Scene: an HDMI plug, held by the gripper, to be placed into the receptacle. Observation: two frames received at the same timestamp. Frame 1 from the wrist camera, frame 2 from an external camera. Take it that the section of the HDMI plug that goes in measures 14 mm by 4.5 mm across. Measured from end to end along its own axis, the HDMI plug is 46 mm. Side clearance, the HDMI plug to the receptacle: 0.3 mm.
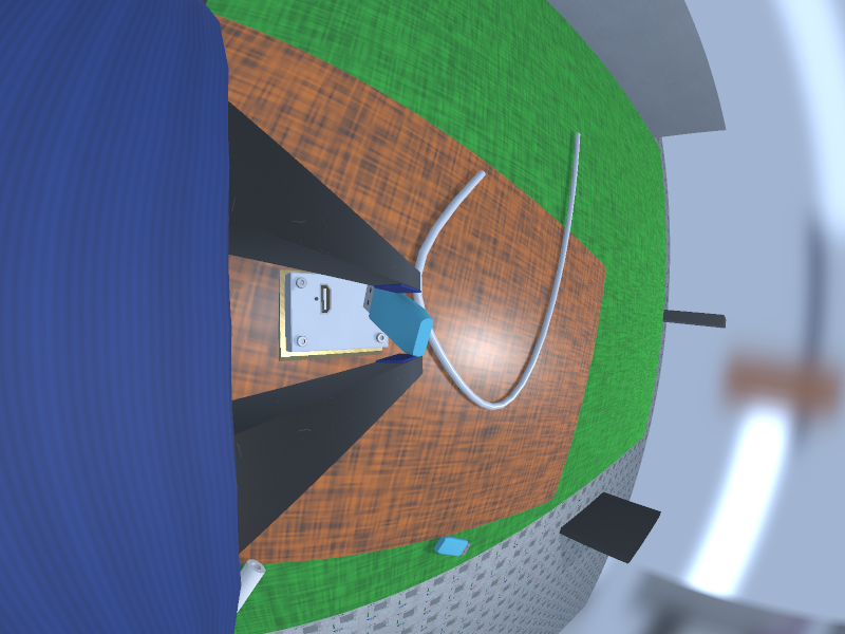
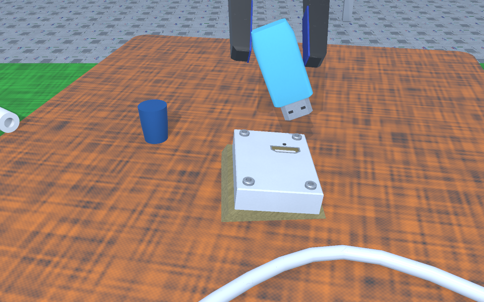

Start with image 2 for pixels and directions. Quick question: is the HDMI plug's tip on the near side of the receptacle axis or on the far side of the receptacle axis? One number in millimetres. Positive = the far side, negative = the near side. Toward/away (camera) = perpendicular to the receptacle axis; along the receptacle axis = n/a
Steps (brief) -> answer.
Image 2: tip at [298, 115], receptacle at [285, 149]
Image 1: tip at [369, 293], receptacle at [325, 299]
Let g be the gap along the axis, d the offset away from image 2's camera, and s the offset to the right in image 2
s ≈ 3.5 mm
In image 2 it looks 17.4 mm out along the axis: 0.87 g + 0.5 d = 17.4
In image 1 it looks 21.0 mm out along the axis: 0.37 g - 0.85 d + 0.38 s = 21.0
Solving: g = 26.6 mm, d = -11.5 mm
Answer: -11.5

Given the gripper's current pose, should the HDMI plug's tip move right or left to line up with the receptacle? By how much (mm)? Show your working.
Tip at [298, 115], receptacle at [285, 149]
Gap along the axis ≈ 26.6 mm
Pushed straight in, it lands at [290, 161]
Its miss has a component of 6.8 px right
Scale that way ≈ 1.92 px/mm
Offset = 6.8 / 1.92 = 3.5 mm
Answer: Left, 3.5 mm

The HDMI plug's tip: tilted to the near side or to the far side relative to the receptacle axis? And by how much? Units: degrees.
Far side, 5 degrees

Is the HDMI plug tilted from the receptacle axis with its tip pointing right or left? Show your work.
Tip at [298, 115]
30 mm back along its center line: [279, 59]
If it were straight, that would be at [310, 55]
The difference has a component of 29.1 px left
At about 2.23 px/mm, that's 29.1 / 2.23 = 13.0 mm
Its tail end leans asin(13.0 / 30) = 26° that way, so its tip points right
Answer: Right
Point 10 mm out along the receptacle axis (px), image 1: [332, 297]
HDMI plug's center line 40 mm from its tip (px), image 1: [414, 330]
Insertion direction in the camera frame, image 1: [-0.61, 0.03, 0.79]
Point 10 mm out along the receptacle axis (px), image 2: [288, 133]
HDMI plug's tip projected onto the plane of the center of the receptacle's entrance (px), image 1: [346, 297]

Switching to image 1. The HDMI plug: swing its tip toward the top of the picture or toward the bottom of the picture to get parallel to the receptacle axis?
Down

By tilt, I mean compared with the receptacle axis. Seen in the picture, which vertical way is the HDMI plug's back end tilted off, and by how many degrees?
Down, 26°
